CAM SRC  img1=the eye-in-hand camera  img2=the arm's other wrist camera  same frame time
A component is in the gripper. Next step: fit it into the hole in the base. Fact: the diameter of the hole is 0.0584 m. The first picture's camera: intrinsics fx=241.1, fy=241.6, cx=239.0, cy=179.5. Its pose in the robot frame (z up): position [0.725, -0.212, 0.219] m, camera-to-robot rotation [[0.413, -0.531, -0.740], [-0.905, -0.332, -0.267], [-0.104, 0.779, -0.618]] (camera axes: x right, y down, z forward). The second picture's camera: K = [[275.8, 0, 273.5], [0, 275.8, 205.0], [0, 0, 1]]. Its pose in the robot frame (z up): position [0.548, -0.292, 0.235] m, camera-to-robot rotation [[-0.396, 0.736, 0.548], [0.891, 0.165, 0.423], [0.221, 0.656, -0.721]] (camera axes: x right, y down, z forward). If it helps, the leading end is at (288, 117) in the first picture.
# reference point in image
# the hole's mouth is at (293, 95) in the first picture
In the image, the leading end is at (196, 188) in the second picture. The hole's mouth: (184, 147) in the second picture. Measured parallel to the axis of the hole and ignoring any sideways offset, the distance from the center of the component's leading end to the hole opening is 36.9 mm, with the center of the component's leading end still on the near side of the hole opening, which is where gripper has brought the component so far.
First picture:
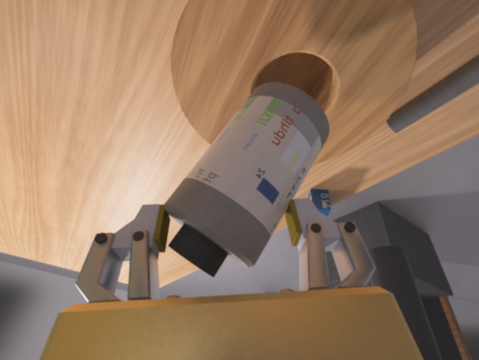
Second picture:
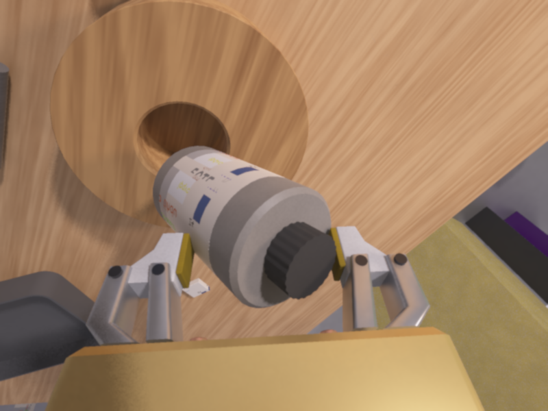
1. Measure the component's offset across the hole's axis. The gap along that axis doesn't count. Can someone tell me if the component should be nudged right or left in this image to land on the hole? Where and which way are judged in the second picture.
It should be nudged left.

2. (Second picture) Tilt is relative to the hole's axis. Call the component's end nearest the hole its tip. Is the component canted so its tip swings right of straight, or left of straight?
Left

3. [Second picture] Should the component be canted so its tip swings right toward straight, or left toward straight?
Right

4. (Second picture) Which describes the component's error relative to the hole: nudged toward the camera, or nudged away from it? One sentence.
It's nudged away from the camera.

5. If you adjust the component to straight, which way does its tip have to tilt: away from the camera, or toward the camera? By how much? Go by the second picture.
Toward the camera, 19.5 degrees

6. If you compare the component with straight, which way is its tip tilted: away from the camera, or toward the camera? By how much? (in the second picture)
Away from the camera, 19.5 degrees
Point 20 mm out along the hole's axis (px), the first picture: (294, 112)
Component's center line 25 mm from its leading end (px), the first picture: (267, 148)
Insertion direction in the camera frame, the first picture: [0.10, -0.78, 0.62]
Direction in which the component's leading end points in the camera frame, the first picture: [0.54, -0.78, 0.33]
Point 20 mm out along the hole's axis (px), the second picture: (183, 163)
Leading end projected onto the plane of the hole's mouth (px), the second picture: (195, 156)
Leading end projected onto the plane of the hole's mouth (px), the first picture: (287, 84)

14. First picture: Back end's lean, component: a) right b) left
b

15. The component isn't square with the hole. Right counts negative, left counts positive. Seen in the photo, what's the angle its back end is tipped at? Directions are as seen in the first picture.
29.0°
